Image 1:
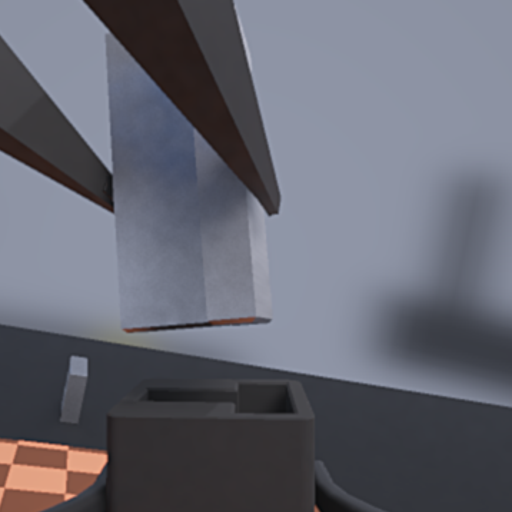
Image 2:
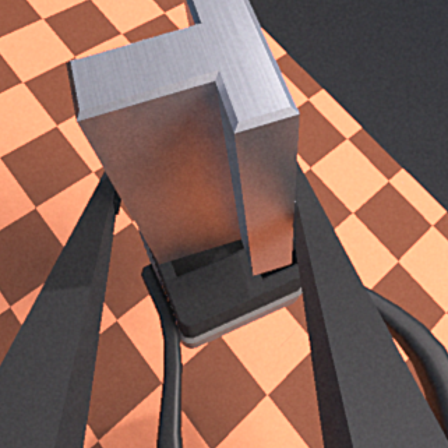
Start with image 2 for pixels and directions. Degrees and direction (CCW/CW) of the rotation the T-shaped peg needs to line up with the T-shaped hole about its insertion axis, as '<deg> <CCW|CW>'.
7 CCW

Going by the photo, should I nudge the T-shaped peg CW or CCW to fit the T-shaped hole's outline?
Nudge it 7° CCW.

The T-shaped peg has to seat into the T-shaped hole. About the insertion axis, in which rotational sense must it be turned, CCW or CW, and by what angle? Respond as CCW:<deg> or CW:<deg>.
CCW:7

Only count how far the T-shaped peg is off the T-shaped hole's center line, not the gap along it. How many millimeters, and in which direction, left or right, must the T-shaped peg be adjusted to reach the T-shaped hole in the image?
3 mm, right

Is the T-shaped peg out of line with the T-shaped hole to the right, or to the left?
left

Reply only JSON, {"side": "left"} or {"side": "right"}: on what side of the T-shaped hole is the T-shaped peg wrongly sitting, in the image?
{"side": "left"}

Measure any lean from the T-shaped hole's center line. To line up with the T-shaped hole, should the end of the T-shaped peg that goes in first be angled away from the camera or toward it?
away

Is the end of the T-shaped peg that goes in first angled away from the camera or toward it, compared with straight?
toward

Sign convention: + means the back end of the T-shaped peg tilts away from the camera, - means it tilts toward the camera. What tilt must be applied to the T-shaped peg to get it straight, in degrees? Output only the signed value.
-3

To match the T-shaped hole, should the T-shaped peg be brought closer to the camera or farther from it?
Farther

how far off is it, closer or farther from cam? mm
closer, 5 mm

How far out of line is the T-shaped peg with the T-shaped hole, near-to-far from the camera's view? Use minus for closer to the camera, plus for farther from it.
-5 mm

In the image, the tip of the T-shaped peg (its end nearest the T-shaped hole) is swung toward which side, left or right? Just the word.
right
